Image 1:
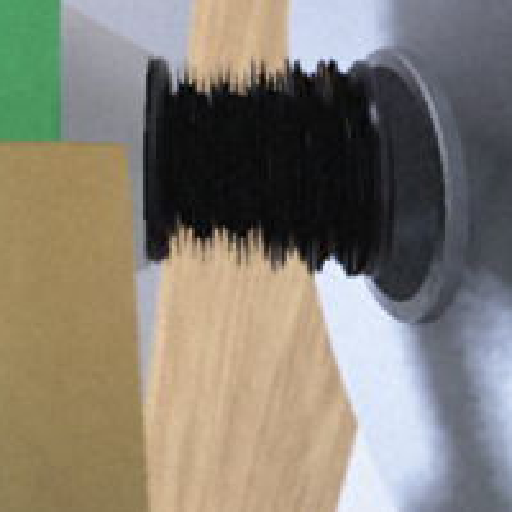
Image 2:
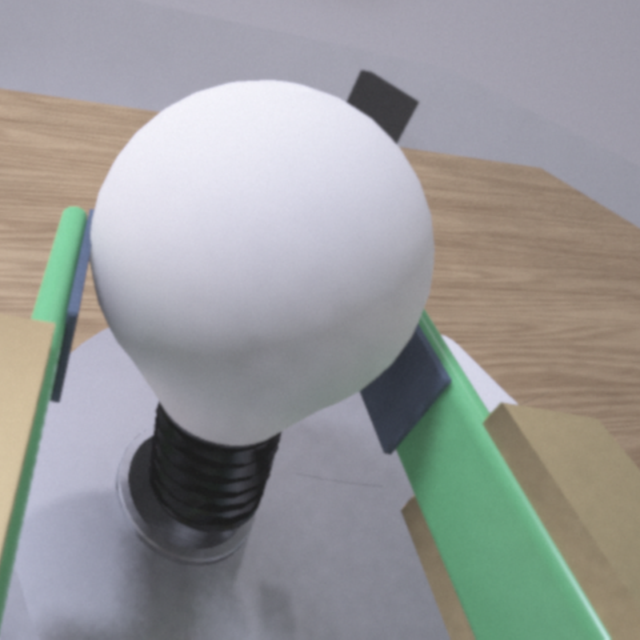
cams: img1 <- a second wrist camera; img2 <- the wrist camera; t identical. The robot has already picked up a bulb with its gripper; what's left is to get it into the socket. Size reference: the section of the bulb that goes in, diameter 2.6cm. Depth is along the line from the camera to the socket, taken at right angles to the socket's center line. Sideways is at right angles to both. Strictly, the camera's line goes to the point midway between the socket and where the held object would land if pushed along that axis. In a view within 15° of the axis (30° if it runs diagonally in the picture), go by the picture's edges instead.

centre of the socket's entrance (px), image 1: [383, 179]
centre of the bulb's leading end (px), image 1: [372, 166]
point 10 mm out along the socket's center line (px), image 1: [300, 178]
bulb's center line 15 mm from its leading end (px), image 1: [241, 161]
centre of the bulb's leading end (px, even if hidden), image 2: [205, 480]
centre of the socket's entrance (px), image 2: [188, 483]
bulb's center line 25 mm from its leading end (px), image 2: [222, 395]
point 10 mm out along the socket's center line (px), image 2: [201, 457]
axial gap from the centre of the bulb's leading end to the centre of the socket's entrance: 2.3 mm
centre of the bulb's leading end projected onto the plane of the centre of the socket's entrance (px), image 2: [202, 486]
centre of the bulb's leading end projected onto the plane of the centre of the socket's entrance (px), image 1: [392, 166]
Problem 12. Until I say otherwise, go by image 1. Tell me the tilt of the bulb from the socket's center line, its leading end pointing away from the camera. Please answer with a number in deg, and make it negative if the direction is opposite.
-11
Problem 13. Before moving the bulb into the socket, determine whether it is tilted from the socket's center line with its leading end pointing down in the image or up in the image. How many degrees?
2 deg down
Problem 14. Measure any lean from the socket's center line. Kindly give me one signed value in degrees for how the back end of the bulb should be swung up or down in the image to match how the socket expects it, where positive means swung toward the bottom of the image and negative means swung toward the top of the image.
+2°
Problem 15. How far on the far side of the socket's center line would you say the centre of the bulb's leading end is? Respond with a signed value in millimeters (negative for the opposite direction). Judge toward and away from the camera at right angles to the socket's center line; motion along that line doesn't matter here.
-2.8
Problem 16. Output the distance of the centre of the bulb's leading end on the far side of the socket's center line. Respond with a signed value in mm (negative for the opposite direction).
-2.8
